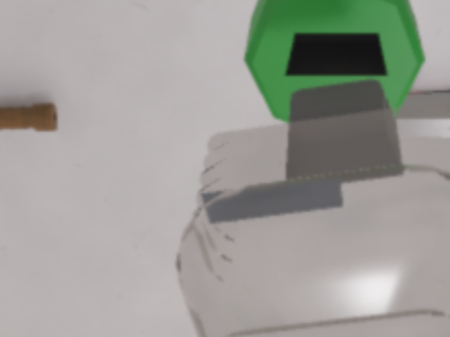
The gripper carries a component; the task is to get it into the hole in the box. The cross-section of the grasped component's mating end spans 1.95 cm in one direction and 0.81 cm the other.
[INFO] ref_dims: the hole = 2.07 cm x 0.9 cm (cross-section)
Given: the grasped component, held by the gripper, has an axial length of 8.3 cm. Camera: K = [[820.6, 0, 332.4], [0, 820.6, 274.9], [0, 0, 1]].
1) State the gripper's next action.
Twist the component 8.9° clockwise, as seen from its rear end. Then push it straight in.
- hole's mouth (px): [336, 55]
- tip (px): [338, 101]
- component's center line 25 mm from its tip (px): [340, 178]
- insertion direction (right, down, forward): [-0.01, -0.63, 0.78]
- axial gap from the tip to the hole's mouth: 20.1 mm
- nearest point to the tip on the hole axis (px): [338, 102]
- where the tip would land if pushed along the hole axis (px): [336, 54]
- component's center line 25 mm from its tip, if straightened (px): [340, 176]
